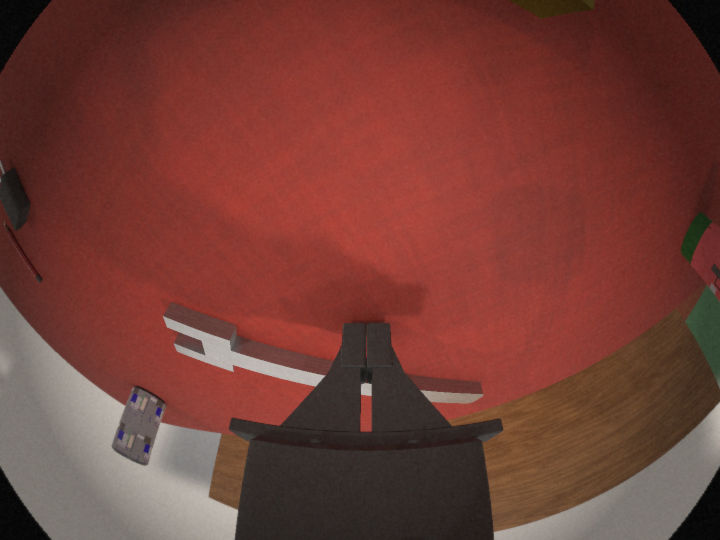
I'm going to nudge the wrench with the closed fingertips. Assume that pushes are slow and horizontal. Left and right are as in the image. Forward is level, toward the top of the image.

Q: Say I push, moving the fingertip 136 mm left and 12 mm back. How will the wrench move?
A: It slides, and turns counterclockwise by about 20° (seen from above).

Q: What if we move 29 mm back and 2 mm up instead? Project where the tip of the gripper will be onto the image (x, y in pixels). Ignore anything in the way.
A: (365, 365)
